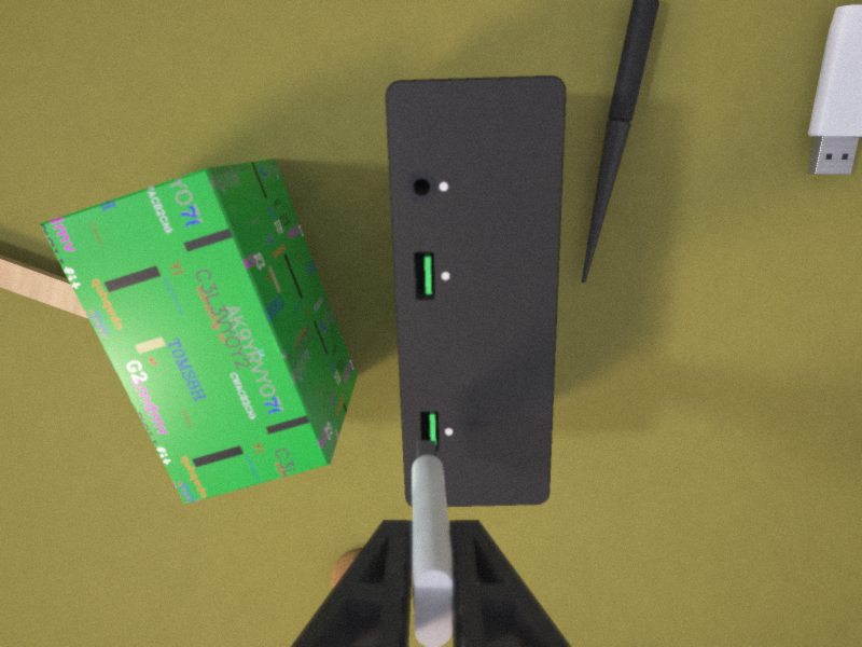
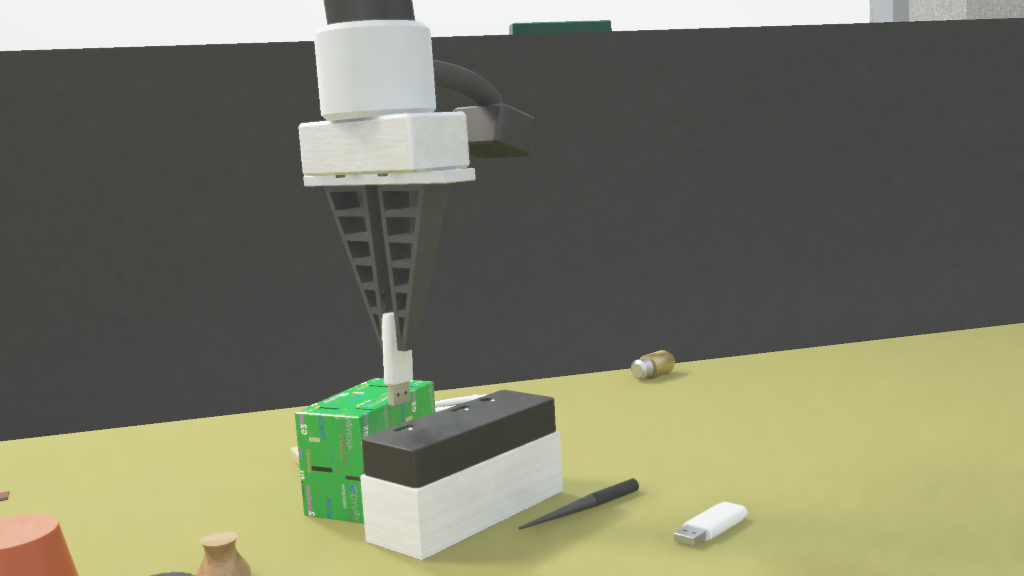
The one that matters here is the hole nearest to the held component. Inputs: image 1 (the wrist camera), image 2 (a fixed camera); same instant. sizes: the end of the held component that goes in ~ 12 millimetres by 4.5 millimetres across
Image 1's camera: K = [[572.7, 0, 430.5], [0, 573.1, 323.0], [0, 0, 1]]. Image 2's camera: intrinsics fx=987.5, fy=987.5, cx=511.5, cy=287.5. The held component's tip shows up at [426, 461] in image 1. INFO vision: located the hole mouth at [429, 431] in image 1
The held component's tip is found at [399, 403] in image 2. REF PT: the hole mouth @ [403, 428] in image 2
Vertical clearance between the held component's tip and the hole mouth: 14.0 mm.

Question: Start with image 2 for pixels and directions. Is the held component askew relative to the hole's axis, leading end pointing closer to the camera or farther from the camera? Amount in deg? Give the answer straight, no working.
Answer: Farther, 1 deg

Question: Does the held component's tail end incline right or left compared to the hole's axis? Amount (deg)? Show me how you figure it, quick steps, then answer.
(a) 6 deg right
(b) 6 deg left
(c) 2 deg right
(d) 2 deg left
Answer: Leading end at [399, 403]
20 mm back along its center line: [398, 367]
If it were straight, that would be at [396, 367]
The difference has a component of 1.4 px right
At about 1.87 px/mm, that's 1.4 / 1.87 = 0.7 mm
Its tail end leans asin(0.7 / 20) = 2° that way, so its leading end points left
Final answer: c
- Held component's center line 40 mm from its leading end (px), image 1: [431, 570]
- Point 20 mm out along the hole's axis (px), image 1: [429, 471]
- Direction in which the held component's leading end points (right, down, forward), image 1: [-0.03, -0.29, 0.96]
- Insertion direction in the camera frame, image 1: [0.00, -0.31, 0.95]
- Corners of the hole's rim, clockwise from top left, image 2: [391, 430], [408, 424], [415, 425], [398, 431]
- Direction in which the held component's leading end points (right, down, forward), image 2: [0.02, 0.99, 0.15]
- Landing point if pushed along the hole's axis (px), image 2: [401, 428]
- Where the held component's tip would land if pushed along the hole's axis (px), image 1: [426, 434]

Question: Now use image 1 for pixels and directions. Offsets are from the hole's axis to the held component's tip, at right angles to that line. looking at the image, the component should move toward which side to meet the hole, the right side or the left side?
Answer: the right side

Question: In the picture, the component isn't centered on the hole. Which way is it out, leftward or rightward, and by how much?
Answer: Leftward, 0.8 mm

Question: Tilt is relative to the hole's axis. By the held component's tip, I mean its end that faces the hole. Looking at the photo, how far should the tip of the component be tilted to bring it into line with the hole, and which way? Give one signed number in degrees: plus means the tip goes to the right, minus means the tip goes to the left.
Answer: 2°

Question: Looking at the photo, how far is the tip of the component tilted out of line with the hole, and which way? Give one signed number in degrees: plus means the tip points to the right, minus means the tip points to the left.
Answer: -2°

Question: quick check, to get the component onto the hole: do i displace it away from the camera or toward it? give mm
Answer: toward the camera, 0.8 mm
